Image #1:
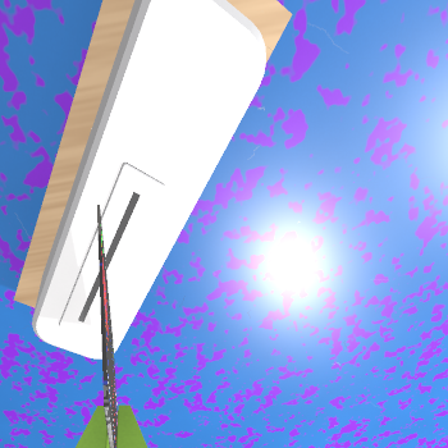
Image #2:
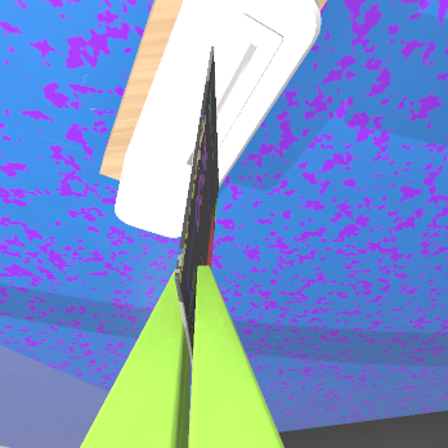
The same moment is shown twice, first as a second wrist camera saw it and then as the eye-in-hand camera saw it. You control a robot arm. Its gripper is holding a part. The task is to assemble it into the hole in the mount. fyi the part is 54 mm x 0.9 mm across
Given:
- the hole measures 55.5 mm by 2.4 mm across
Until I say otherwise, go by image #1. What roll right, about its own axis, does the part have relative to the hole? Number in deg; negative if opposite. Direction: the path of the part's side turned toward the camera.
-26.9

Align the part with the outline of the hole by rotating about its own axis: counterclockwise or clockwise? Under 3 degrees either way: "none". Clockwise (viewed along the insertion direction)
clockwise
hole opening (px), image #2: [217, 112]
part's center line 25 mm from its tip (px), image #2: [209, 173]
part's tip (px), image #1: [106, 282]
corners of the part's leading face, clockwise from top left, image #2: [211, 50], [214, 50], [219, 182], [216, 182]
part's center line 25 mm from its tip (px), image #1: [108, 325]
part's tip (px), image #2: [215, 125]
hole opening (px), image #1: [105, 264]
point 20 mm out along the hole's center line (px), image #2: [215, 149]

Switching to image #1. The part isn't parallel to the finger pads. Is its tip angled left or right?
left
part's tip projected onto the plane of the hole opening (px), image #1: [106, 268]

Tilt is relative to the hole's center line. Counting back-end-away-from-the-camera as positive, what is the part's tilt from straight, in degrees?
2.0 degrees

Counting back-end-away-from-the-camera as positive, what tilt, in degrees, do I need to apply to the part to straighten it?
-2.0 degrees

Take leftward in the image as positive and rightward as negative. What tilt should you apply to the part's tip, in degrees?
-2.8°

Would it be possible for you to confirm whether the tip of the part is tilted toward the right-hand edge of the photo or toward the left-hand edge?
It is tilted toward the left-hand edge.

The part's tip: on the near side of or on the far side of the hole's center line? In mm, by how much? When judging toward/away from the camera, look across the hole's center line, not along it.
far side, 1.7 mm

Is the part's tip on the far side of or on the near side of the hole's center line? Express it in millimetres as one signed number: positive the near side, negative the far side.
-1.7
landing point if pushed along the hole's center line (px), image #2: [216, 108]
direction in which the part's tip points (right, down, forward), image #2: [0.02, -0.83, 0.56]

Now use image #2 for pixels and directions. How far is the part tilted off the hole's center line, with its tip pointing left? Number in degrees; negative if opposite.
-2.7

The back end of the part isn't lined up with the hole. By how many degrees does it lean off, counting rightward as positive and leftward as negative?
-2.7°
